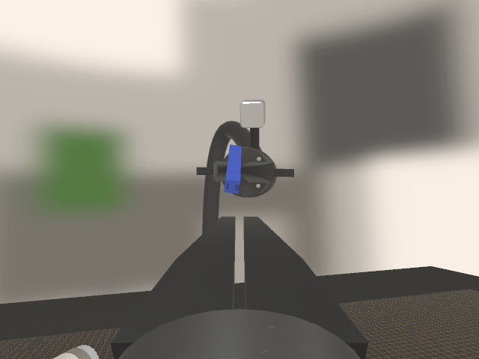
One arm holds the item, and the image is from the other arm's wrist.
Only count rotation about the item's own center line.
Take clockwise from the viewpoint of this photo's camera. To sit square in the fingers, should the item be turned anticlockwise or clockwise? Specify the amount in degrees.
12 deg anticlockwise

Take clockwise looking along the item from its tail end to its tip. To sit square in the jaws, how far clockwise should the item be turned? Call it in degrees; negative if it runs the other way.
12

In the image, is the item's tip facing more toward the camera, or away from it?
toward
